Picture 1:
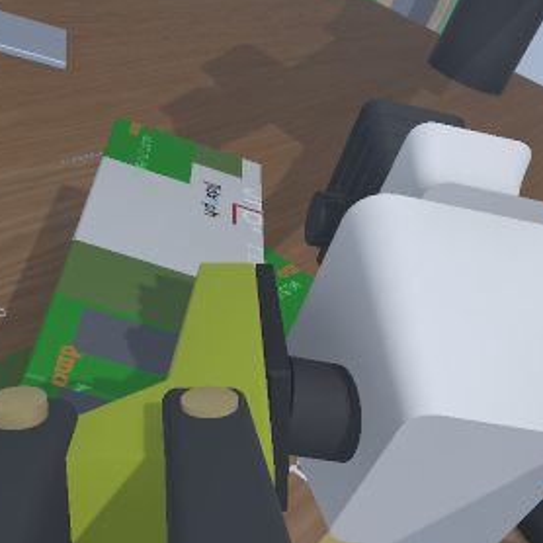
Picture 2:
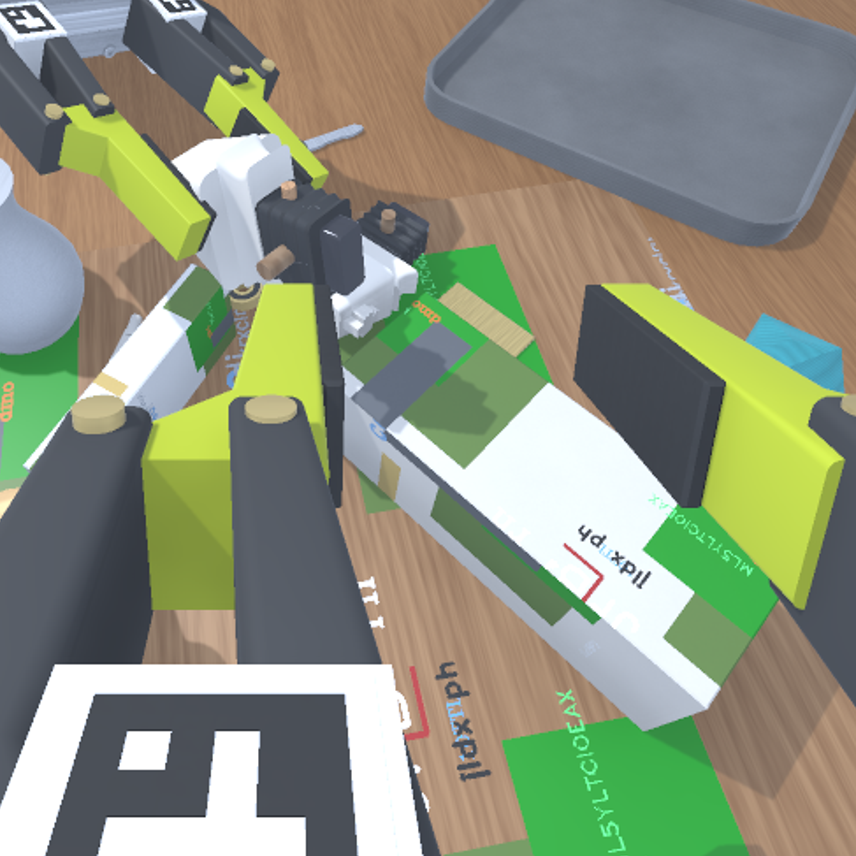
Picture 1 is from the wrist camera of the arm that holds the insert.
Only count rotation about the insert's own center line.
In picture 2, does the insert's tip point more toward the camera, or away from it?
toward
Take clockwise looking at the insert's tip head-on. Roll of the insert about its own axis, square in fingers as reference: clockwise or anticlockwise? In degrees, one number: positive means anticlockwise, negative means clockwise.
14
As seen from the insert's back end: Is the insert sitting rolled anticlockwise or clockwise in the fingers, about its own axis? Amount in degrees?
14° clockwise
